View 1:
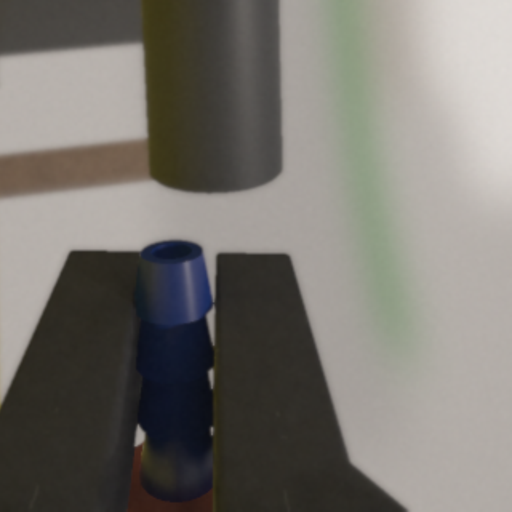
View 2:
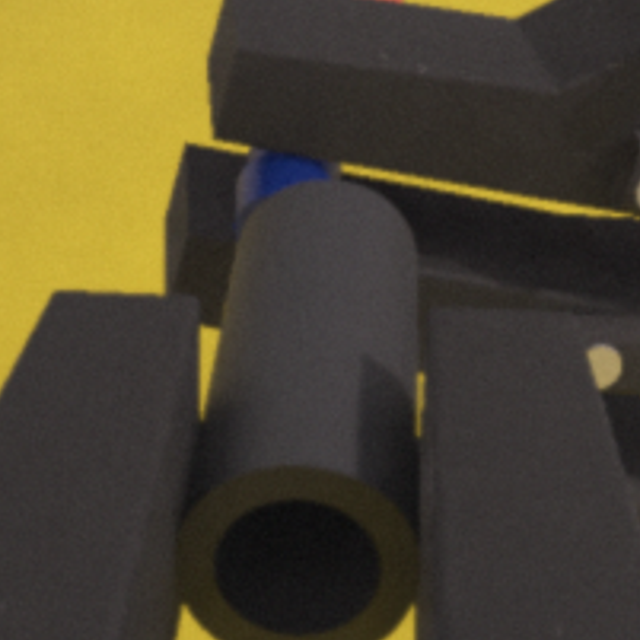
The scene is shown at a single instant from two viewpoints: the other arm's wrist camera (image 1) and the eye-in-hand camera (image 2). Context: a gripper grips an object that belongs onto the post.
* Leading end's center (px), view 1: (216, 170)
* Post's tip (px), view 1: (171, 251)
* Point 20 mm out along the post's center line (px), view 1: (165, 75)
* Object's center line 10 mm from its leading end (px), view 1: (212, 77)
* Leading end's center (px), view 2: (327, 257)
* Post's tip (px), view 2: (275, 232)
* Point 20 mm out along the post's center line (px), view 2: (237, 373)
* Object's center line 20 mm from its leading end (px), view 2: (310, 426)
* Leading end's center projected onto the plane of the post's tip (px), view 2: (339, 194)
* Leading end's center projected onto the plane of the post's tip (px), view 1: (218, 265)

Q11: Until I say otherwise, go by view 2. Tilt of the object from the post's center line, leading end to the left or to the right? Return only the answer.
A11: Left

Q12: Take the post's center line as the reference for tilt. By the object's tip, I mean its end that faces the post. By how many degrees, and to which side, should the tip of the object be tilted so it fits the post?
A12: 3° to the right

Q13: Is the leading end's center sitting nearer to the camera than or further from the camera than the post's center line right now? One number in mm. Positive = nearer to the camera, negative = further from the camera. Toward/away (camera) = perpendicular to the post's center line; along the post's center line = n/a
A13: 5.0

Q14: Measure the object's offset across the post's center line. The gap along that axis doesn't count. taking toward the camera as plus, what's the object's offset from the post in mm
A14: +5.0 mm

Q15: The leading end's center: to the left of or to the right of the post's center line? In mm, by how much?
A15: 4.6 mm right
